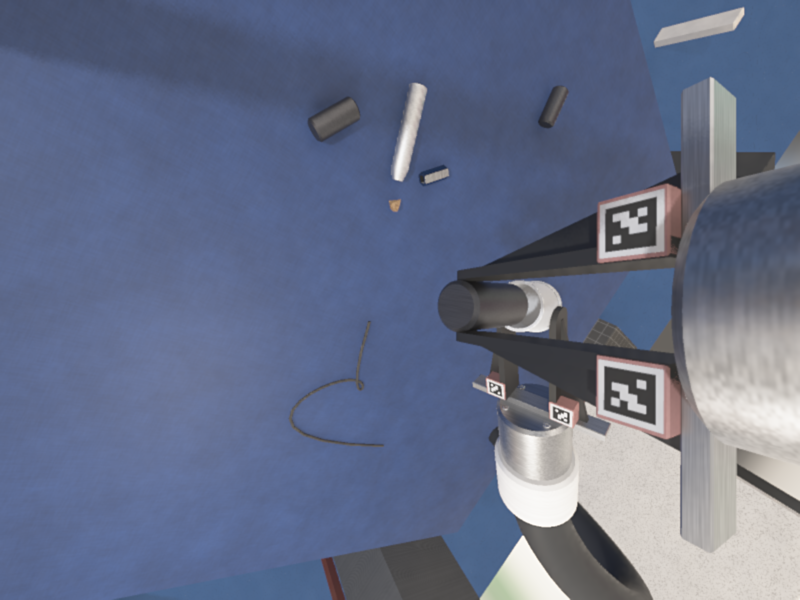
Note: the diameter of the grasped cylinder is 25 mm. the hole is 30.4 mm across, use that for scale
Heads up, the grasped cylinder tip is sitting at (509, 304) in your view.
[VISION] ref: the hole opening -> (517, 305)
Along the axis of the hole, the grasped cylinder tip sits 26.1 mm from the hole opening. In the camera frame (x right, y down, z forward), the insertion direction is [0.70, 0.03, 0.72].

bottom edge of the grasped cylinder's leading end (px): (509, 322)
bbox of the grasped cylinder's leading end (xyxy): [493, 286, 526, 322]
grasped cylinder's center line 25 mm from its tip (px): (486, 305)
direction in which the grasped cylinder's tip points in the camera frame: [0.72, 0.00, 0.70]
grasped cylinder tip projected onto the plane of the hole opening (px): (527, 305)
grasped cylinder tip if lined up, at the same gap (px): (498, 305)
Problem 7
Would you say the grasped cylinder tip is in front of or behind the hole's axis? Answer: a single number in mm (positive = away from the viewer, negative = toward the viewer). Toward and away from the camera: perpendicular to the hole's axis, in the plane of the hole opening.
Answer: -6.6
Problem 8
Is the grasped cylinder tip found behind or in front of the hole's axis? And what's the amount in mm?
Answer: 6.6 mm in front
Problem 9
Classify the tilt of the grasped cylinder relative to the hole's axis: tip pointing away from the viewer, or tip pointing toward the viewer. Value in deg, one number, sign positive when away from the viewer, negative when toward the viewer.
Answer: -1.7
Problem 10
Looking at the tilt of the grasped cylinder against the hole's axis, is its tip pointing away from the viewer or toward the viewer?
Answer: toward
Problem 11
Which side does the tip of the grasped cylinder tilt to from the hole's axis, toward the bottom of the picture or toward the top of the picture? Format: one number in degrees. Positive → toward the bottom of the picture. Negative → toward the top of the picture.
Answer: -1.8
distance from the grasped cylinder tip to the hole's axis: 6.6 mm
